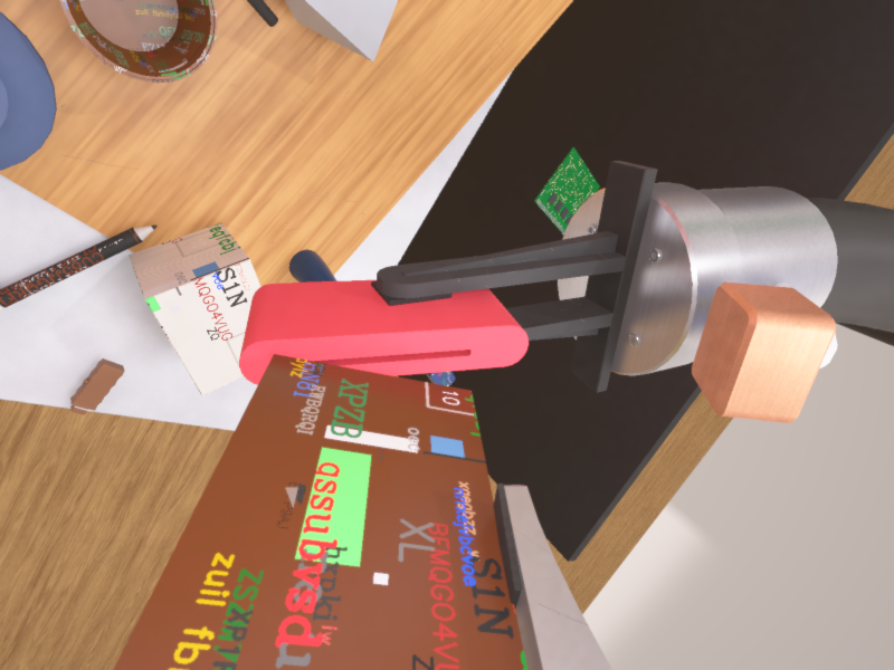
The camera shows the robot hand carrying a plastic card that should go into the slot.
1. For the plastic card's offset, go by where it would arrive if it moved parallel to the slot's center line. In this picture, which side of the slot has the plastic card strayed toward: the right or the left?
It has strayed toward the left.
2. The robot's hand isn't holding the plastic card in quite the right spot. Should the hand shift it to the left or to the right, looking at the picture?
It should shift it to the right.
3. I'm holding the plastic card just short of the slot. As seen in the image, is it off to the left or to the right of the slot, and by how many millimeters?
To the left, 1.1 mm
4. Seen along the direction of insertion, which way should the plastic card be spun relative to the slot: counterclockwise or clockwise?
It should be spun counterclockwise.
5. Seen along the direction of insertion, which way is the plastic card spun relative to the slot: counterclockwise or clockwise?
It's spun clockwise.
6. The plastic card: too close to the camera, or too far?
Too far
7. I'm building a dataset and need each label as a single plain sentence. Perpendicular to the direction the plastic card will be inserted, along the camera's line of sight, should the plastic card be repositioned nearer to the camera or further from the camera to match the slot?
It should be repositioned nearer to the camera.
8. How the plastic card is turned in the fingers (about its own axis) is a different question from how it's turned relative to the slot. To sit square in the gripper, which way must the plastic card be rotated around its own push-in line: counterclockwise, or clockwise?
It must be rotated counterclockwise, by 12 degrees.
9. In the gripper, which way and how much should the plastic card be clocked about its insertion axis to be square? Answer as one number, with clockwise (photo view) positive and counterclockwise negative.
-12°
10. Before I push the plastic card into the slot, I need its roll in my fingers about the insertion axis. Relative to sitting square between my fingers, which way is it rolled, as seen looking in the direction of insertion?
Clockwise
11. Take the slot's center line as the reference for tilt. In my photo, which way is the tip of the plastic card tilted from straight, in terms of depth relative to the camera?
Away from the camera
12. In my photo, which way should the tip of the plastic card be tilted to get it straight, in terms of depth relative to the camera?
Toward the camera
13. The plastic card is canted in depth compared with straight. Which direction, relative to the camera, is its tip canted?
Away from the camera
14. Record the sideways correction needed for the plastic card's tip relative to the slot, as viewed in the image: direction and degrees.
Left, 10°
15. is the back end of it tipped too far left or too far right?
left
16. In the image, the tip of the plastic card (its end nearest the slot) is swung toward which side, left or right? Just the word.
right
